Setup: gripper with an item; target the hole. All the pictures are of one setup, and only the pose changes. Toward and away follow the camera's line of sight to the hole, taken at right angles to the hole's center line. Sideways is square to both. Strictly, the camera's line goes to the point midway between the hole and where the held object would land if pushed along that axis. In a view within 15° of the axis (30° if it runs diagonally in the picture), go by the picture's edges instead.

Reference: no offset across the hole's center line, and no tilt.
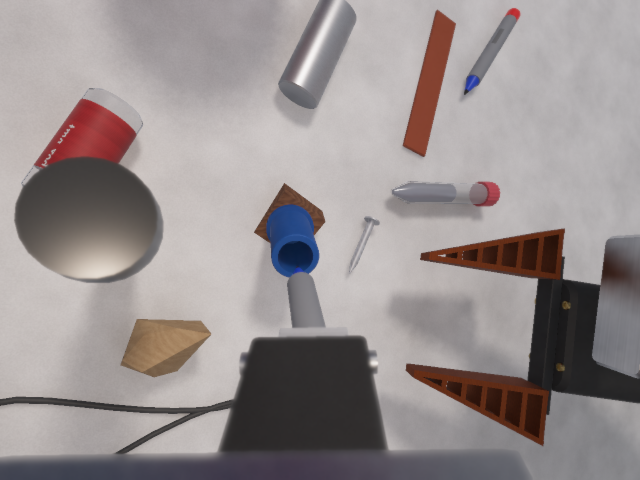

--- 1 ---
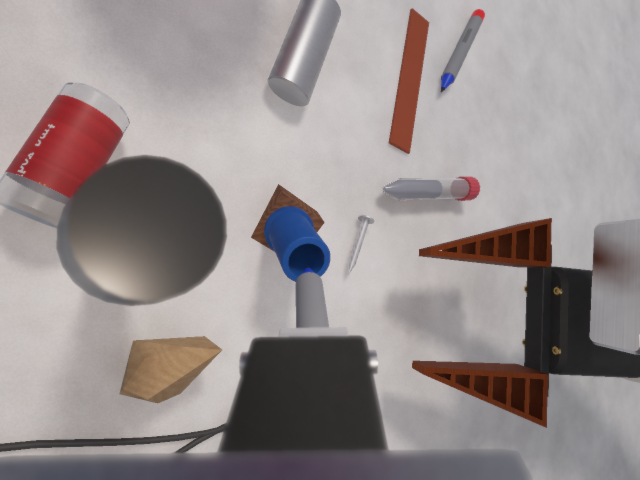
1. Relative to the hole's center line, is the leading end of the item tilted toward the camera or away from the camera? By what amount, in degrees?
Away, 5°
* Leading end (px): (307,267)

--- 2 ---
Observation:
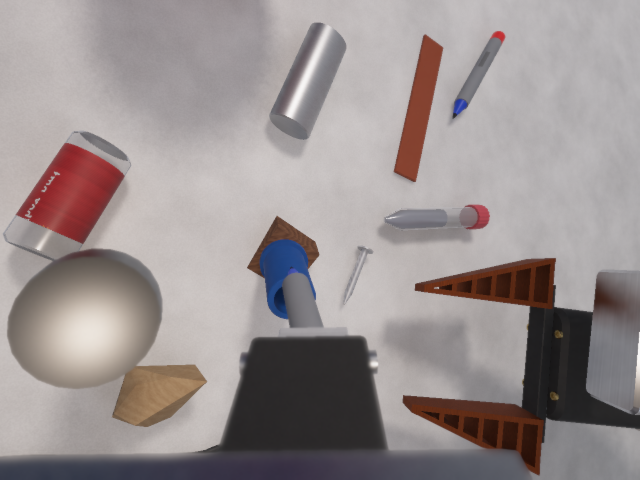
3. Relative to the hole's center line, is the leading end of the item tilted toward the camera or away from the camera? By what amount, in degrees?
0°
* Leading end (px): (291,267)

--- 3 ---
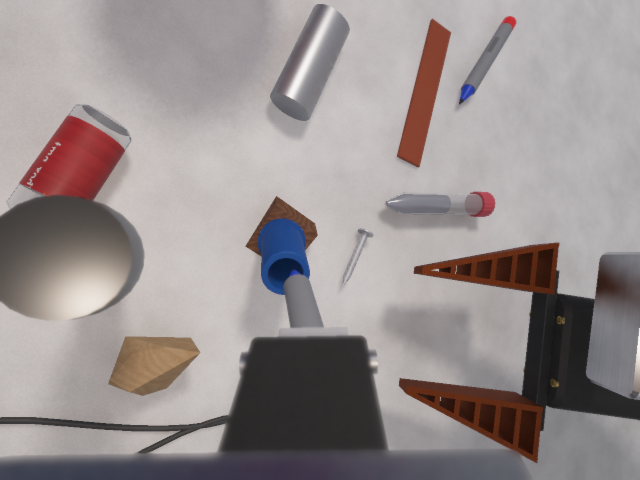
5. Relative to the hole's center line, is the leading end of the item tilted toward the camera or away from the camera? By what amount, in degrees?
Away, 1°
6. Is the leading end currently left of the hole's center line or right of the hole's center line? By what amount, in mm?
Right, 4 mm
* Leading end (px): (293,269)

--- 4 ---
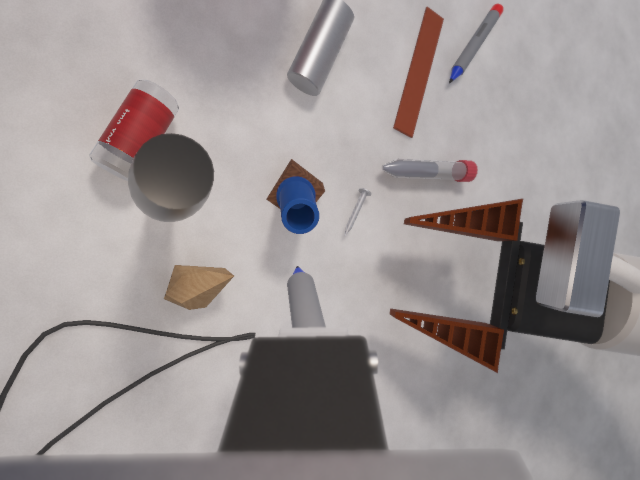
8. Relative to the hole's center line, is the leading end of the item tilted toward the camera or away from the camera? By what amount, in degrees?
Away, 3°
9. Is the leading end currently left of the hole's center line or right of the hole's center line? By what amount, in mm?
Left, 6 mm
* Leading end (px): (297,267)

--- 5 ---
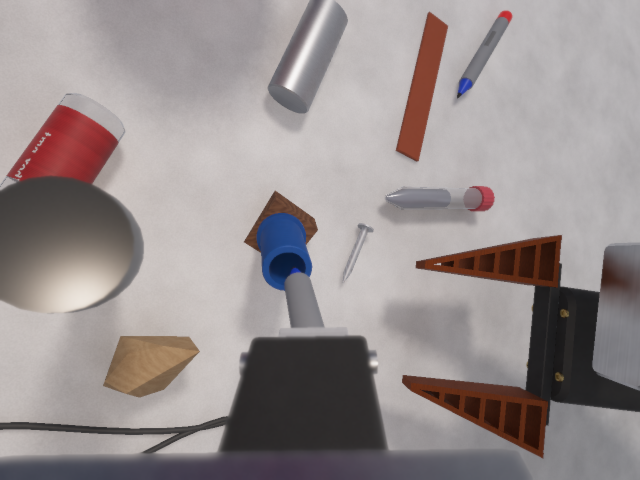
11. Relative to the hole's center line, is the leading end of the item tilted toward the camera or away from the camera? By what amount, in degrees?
0°
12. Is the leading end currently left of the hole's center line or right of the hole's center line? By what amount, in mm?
Right, 3 mm
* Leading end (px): (294,267)

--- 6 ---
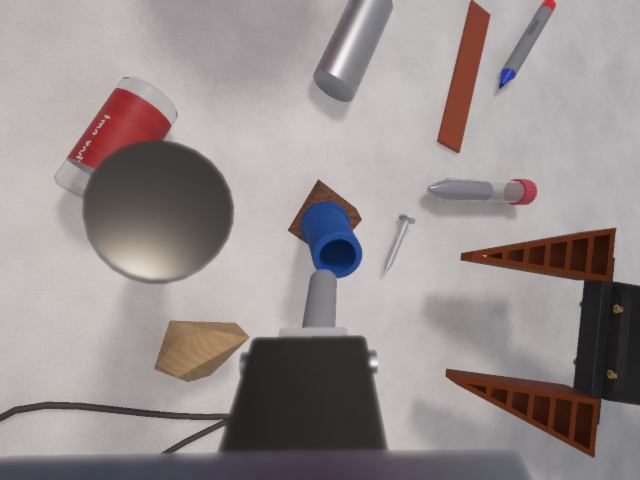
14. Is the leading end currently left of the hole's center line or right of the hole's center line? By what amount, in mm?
Left, 6 mm
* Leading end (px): (325,263)

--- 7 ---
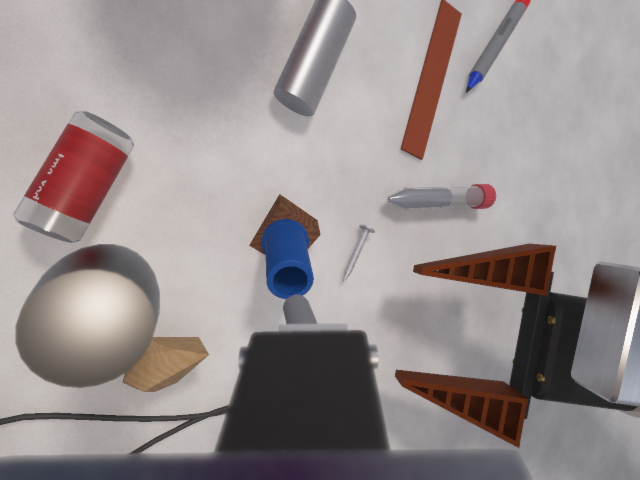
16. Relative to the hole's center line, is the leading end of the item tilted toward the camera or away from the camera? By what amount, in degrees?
Away, 16°
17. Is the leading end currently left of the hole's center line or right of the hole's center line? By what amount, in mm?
0 mm
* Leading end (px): (292,294)
